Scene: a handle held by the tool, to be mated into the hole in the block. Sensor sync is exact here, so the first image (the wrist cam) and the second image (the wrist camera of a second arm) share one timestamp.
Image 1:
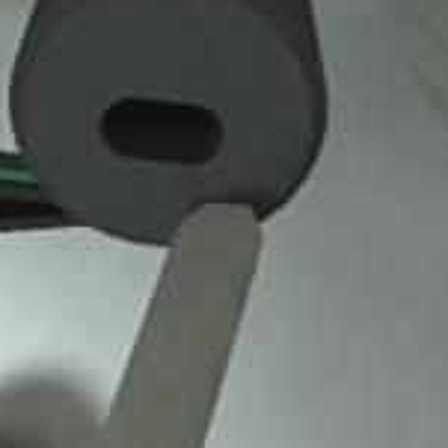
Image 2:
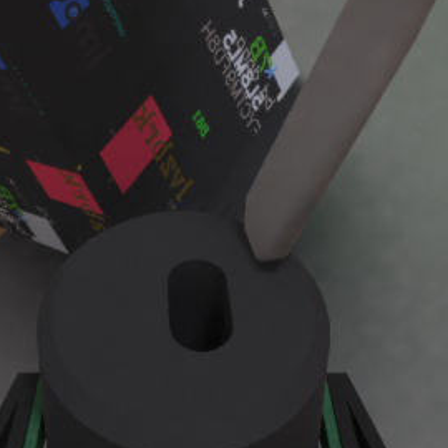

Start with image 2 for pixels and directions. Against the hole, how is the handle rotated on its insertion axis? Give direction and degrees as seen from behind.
Anticlockwise 15°
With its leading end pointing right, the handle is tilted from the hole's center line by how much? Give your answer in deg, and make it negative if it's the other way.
-17
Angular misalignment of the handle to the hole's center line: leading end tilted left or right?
left
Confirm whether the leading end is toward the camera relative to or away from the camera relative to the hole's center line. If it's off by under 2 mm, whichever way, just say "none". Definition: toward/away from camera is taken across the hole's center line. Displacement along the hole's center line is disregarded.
away
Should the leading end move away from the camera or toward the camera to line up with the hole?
toward
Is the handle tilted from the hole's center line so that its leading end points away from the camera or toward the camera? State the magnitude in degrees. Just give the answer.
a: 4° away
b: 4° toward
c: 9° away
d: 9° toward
c
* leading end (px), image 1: (227, 211)
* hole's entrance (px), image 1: (161, 131)
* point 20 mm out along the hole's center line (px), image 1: (154, 218)
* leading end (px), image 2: (257, 241)
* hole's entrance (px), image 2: (199, 302)
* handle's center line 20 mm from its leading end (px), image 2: (311, 143)
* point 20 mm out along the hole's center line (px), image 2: (201, 172)
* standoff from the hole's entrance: 1.3 mm
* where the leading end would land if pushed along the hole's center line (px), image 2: (256, 249)
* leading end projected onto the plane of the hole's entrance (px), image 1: (227, 205)
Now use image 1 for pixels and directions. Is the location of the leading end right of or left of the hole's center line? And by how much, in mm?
7.8 mm right
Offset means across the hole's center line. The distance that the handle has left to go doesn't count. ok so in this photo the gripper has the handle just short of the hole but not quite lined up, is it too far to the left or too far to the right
too far to the right
